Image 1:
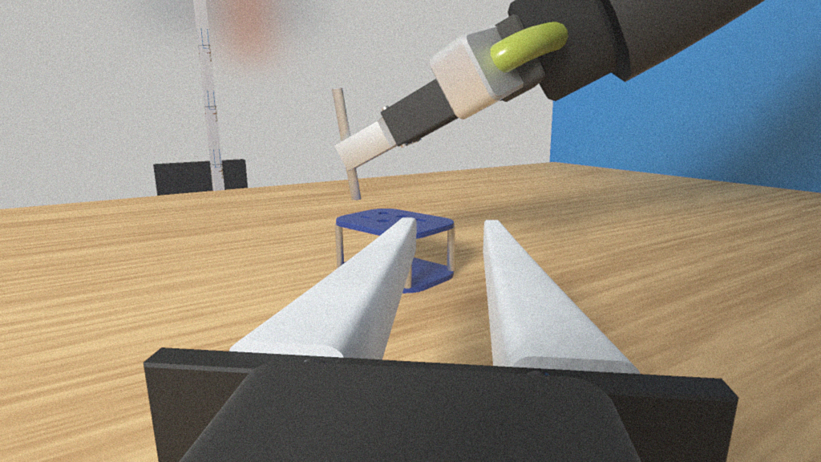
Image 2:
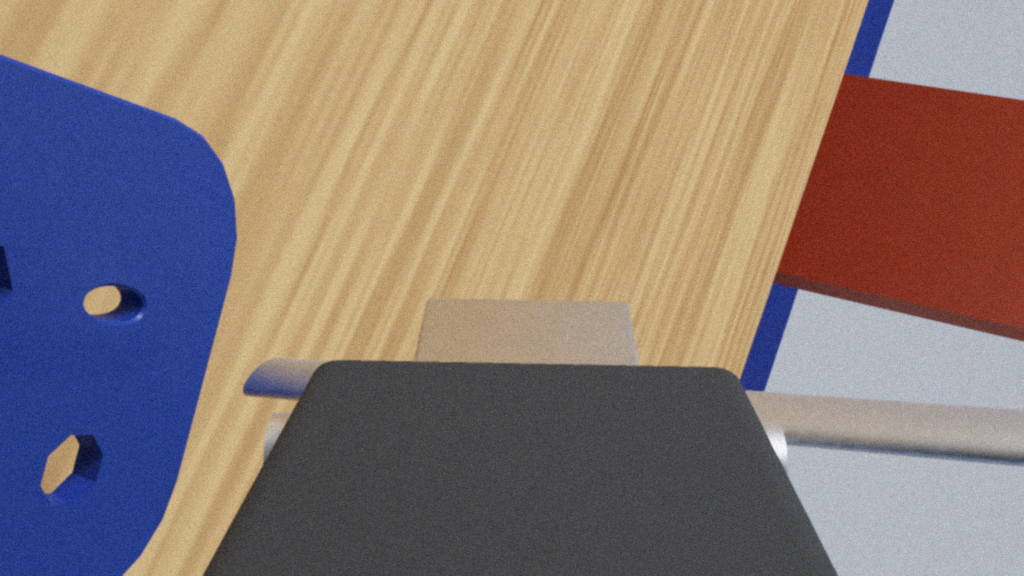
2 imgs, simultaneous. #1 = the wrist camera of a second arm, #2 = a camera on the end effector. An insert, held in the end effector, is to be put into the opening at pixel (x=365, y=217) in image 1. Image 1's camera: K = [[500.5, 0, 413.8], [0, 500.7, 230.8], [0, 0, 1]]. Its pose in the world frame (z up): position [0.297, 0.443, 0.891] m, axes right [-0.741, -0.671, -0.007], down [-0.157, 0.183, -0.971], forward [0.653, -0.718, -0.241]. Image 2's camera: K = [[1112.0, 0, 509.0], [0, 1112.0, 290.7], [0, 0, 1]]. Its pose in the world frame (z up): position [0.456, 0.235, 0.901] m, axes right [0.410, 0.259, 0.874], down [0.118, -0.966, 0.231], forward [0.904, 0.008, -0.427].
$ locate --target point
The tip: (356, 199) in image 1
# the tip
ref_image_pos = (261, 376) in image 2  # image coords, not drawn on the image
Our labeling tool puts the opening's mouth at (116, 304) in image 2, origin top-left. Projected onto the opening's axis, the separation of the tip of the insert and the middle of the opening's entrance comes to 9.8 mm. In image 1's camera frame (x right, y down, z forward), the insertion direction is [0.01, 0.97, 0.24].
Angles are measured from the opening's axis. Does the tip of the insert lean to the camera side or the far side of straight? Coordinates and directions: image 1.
It leans to the far side, by 9°.

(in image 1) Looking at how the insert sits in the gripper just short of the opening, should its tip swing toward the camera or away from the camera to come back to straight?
Its tip should swing 9° toward the camera.

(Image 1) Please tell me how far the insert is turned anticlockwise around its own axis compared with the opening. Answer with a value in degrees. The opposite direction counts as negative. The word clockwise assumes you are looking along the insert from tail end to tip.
+31

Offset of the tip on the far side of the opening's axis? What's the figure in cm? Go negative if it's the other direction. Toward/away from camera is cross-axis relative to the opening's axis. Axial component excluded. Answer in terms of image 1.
+1.22

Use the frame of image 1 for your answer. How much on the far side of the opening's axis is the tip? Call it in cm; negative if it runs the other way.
+1.22
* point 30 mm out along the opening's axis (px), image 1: (363, 171)
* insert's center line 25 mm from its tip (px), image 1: (350, 164)
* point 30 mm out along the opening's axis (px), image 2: (364, 385)
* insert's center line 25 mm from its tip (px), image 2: (469, 393)
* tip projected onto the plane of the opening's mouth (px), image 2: (192, 352)
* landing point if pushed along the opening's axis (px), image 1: (356, 213)
